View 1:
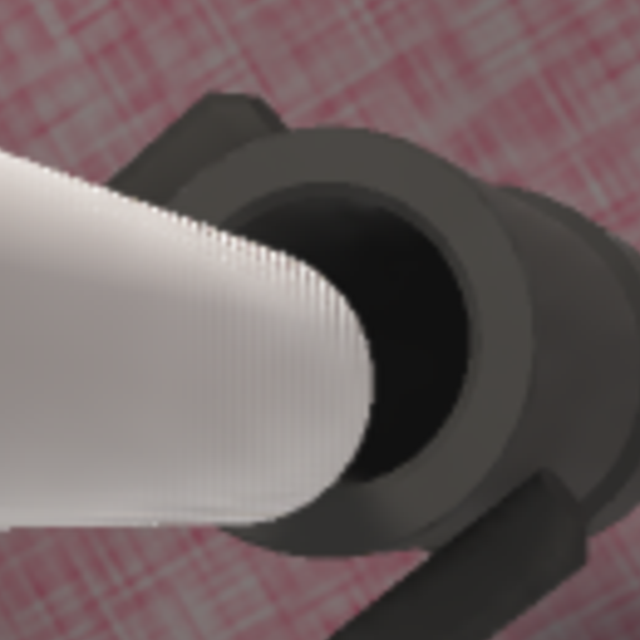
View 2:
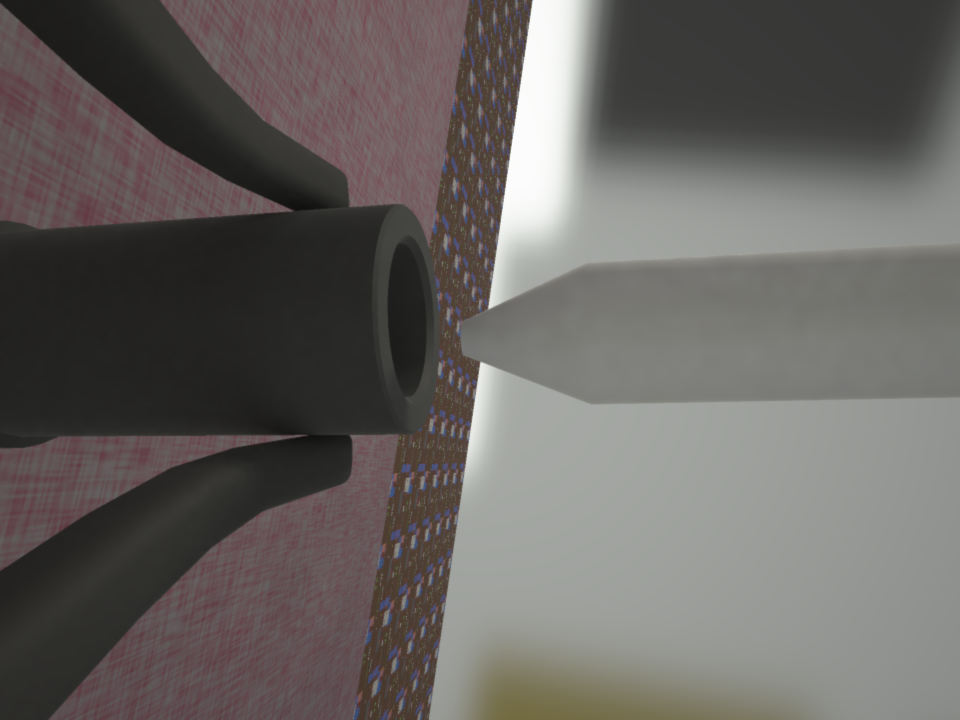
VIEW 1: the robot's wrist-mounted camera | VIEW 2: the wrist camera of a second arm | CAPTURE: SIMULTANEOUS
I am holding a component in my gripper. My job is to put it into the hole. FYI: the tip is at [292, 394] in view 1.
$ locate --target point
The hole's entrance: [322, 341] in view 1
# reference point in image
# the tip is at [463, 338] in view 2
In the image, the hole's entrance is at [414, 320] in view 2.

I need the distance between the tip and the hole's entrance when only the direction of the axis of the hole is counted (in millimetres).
6.5 mm
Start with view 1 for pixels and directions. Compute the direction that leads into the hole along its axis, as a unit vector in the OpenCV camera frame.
[0.31, 0.03, 0.95]
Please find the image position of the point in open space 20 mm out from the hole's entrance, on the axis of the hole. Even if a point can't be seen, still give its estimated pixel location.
[243, 326]
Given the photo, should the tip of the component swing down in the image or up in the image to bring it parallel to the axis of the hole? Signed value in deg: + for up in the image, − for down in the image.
1
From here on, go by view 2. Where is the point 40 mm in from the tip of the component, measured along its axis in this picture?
[838, 324]
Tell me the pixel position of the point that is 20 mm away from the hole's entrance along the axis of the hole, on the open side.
[581, 314]
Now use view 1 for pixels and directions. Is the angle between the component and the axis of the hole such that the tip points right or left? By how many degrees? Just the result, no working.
0°
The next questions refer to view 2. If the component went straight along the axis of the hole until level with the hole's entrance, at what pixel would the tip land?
[408, 340]
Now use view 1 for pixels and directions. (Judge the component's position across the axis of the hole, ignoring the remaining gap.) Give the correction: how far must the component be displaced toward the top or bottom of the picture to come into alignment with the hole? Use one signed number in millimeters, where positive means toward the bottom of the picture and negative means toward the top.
-3.5 mm
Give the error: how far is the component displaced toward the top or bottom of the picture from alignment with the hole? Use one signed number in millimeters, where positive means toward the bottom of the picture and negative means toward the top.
+3.5 mm
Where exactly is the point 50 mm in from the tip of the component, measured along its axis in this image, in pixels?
[39, 352]
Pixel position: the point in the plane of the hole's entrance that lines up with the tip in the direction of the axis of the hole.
[316, 397]
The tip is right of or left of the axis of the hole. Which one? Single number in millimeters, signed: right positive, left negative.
-0.4
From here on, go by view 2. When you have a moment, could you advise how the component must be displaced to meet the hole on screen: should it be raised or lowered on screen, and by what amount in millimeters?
Raised, 2.3 mm
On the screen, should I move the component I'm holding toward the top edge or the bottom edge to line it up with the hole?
top
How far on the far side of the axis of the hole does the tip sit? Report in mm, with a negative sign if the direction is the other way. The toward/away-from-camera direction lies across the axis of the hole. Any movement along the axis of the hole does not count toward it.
-2.7
